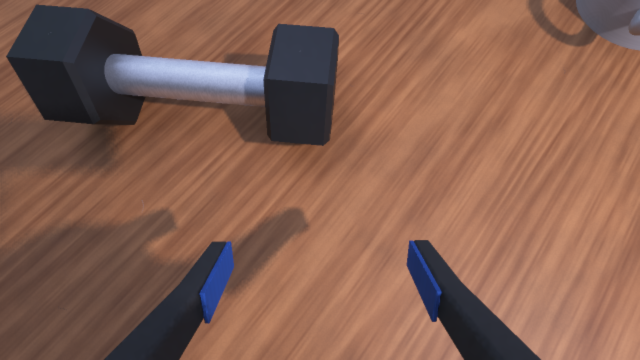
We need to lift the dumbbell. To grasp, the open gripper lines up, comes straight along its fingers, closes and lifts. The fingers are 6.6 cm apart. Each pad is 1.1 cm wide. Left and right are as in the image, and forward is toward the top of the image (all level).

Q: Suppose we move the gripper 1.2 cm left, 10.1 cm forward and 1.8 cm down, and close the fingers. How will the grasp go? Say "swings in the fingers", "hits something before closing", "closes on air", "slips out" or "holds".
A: slips out

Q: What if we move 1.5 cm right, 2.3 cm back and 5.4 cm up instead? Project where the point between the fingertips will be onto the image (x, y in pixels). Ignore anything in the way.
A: [402, 352]

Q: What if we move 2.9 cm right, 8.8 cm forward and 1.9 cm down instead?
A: [373, 89]
